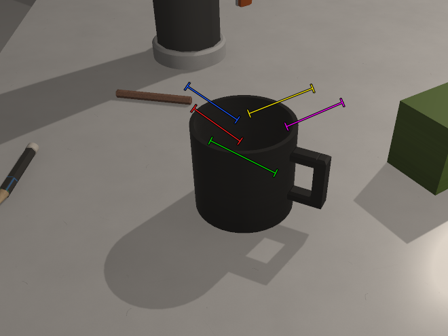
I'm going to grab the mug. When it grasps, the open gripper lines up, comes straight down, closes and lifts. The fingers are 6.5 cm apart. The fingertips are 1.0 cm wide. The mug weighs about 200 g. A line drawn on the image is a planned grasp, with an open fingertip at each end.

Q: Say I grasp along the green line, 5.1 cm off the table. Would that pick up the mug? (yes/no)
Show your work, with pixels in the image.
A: Open fingertips: (210, 140) and (275, 173)
Way in: a finger hits the mug at (280, 143).
Answer: no
